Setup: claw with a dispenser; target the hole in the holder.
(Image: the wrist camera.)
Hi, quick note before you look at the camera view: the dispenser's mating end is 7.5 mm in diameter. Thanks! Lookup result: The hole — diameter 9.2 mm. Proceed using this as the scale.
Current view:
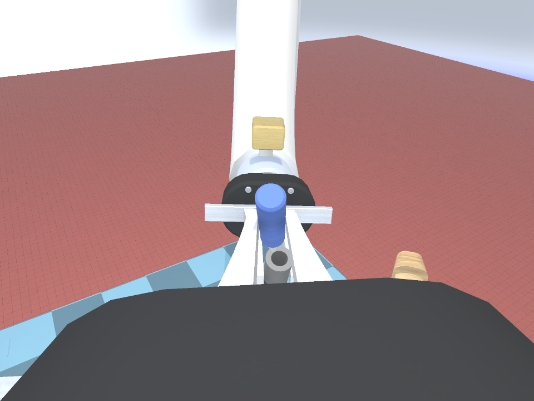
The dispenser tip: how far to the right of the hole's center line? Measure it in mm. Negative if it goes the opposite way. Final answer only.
-3.9

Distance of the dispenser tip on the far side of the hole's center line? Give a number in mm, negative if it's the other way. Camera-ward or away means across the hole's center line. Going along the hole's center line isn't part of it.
-2.3

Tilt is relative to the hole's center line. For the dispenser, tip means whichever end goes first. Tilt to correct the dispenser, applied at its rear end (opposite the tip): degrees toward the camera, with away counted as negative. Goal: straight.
-11°

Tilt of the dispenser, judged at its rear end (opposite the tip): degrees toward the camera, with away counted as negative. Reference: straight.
11°

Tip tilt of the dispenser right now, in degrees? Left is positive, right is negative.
-4°
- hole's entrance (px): (279, 258)
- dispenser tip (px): (273, 250)
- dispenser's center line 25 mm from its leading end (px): (272, 233)
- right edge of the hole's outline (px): (287, 260)
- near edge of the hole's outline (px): (277, 265)
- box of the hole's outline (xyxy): [271, 250, 287, 266]
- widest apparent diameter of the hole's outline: 17 px
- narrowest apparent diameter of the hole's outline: 15 px
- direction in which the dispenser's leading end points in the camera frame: [0.03, 0.42, 0.91]
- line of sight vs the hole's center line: 27 degrees
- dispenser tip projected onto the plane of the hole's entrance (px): (271, 260)
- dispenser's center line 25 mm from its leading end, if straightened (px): (278, 225)
